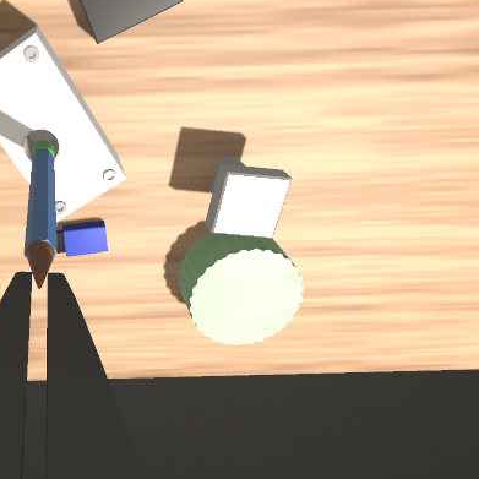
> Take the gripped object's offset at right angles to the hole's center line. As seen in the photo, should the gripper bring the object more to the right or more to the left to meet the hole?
It should bring it more to the left.
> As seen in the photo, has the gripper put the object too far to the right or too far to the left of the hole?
It has put it too far to the right.
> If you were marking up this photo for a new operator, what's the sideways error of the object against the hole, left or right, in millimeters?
Right, 1 mm
